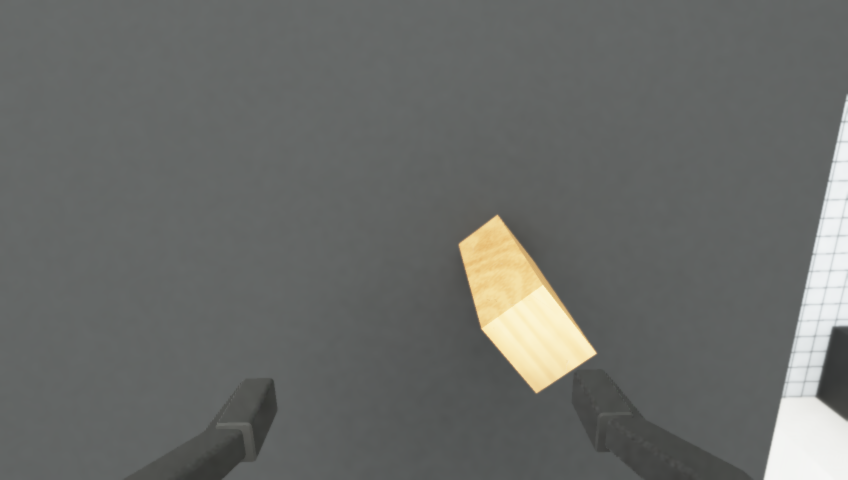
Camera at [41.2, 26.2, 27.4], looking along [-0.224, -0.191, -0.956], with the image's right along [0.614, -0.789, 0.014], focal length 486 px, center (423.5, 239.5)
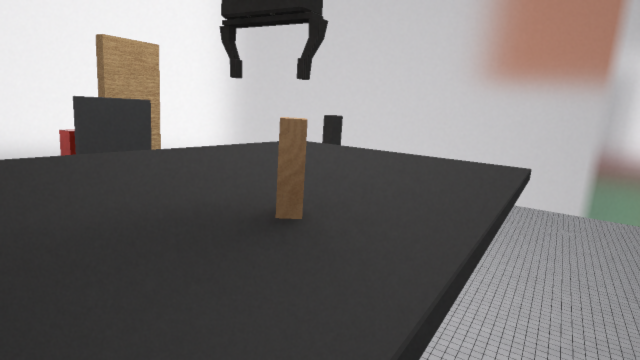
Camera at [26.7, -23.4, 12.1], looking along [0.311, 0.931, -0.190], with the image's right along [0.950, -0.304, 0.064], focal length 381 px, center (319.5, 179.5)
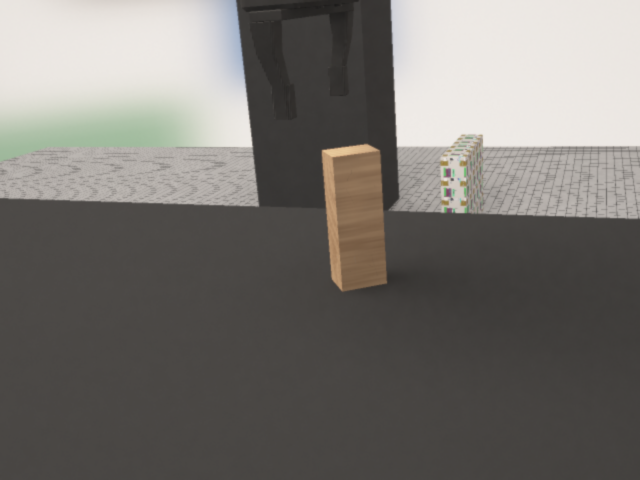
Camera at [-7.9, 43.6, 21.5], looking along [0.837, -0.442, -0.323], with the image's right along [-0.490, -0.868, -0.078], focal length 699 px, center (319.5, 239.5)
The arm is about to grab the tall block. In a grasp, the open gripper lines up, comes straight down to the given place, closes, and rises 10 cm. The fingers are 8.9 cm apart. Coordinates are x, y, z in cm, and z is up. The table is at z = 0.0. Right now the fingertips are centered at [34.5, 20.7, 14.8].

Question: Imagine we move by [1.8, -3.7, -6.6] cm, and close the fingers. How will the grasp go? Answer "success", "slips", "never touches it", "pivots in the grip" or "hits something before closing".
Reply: success

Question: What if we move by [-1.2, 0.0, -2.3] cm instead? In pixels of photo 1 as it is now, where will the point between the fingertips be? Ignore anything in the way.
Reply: [401, 376]

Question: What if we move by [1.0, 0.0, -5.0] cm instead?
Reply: [438, 297]

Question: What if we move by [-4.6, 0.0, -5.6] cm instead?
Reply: [357, 386]

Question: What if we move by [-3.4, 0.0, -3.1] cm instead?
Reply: [368, 403]
